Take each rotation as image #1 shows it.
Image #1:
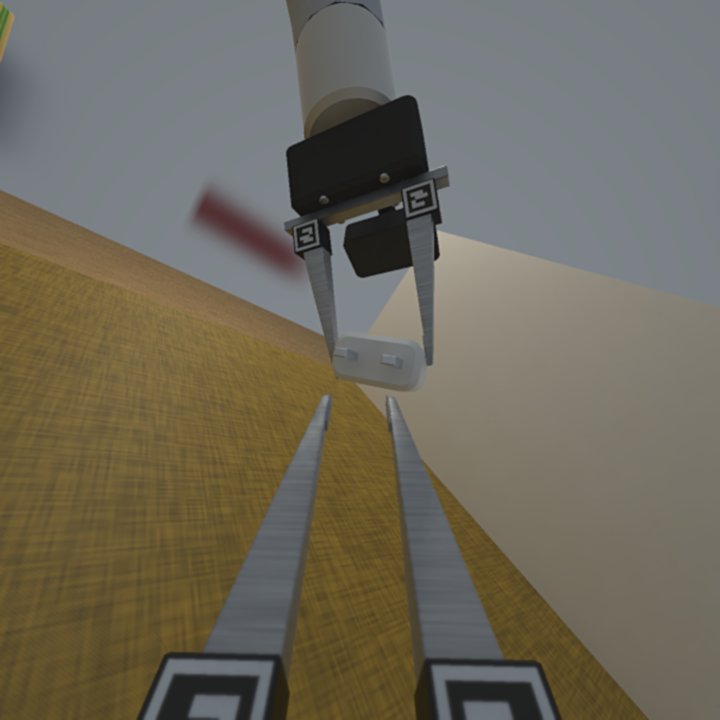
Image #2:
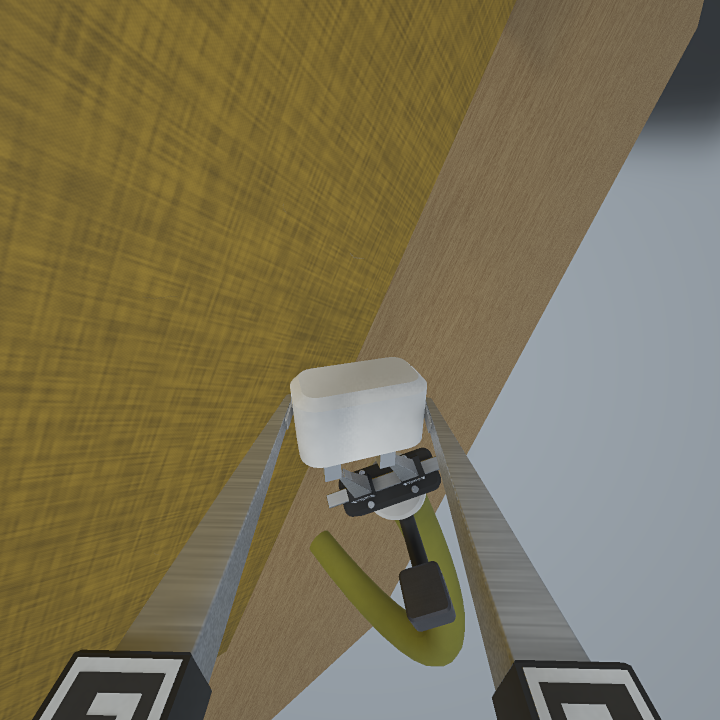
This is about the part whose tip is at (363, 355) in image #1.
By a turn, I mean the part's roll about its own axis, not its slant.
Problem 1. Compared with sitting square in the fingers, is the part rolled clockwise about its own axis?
yes
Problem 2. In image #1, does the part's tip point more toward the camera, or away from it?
toward
